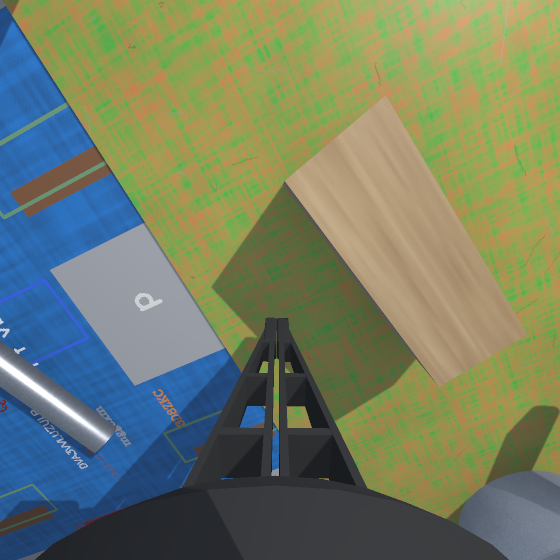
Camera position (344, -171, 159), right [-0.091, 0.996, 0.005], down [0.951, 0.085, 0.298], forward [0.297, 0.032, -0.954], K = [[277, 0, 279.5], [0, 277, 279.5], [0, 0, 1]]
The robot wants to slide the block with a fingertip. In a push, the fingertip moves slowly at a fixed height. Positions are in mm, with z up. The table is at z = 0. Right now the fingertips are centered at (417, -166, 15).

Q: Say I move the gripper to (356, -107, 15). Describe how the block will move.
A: It slides, and turns clockwise by about 25° (seen from above).

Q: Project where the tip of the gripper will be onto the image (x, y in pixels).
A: (399, 228)

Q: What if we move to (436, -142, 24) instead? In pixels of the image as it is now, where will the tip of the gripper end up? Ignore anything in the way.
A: (314, 366)

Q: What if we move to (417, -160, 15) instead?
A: (286, 326)

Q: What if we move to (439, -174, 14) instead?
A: (259, 356)

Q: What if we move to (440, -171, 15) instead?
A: (263, 359)

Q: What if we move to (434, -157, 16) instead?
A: (288, 354)

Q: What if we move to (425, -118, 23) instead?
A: (360, 353)
